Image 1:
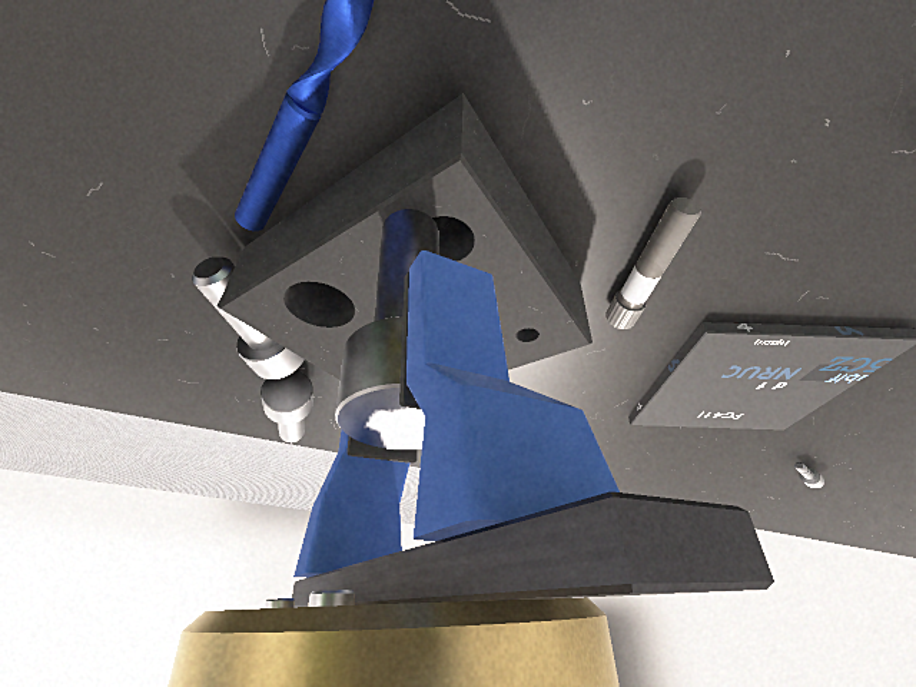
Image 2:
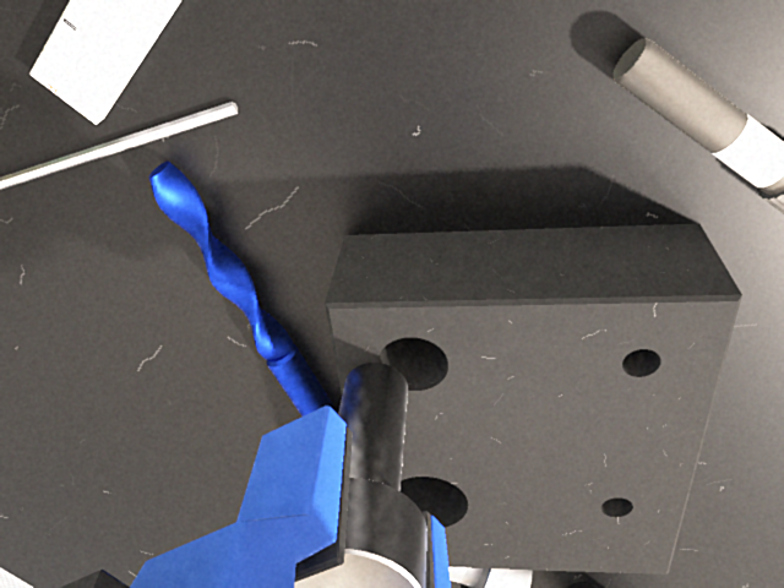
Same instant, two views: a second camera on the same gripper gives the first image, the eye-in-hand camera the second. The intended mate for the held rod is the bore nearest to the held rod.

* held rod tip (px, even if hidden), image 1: (410, 228)
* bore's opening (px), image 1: (444, 240)
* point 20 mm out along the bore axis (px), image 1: (441, 292)
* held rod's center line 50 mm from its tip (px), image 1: (407, 381)
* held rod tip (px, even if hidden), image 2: (377, 382)
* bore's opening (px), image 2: (412, 364)
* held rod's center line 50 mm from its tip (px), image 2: (352, 555)
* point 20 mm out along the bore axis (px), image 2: (406, 426)
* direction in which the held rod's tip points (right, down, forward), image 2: [0.07, -0.51, 0.86]
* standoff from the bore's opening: 1 mm
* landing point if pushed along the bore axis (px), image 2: (377, 381)
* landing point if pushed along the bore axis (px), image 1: (410, 227)

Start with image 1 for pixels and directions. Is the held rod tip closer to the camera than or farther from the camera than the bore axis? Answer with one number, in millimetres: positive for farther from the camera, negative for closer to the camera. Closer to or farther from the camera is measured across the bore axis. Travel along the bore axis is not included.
-3

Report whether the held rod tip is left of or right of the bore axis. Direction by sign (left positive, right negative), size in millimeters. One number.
10

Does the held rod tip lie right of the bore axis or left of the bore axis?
left

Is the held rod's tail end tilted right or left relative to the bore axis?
right

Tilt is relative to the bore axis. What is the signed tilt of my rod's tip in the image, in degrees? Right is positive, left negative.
-4°

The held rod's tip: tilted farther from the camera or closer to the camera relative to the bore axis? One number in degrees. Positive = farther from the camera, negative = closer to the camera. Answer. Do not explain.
2

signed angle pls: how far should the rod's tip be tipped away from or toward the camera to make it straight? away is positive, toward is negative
-2°
